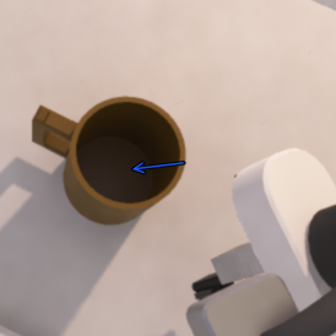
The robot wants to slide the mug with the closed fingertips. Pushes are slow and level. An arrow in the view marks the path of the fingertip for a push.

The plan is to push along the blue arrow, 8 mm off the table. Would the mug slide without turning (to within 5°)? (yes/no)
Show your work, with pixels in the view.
The push goes from [183, 162] to [133, 168].
In the view, it goes mostly left.
The center of mass is at [108, 164]. Projected to the push's height, it's at [103, 172].
The push's line passes through the center of mass.
Pushing left, through the center of mass, slides it with almost no turn.
Answer: yes
